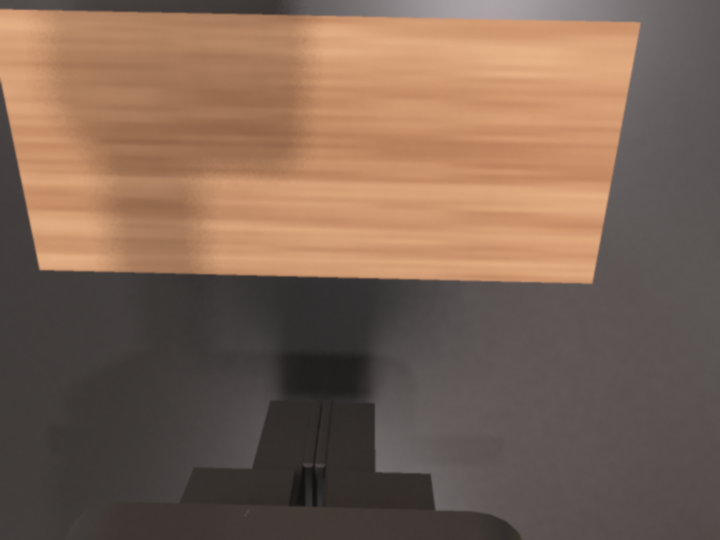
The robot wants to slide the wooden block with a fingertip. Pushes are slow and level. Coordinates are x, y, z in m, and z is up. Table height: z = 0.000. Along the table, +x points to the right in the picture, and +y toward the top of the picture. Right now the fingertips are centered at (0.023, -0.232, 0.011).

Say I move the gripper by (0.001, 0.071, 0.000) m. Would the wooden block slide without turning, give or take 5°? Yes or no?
Yes
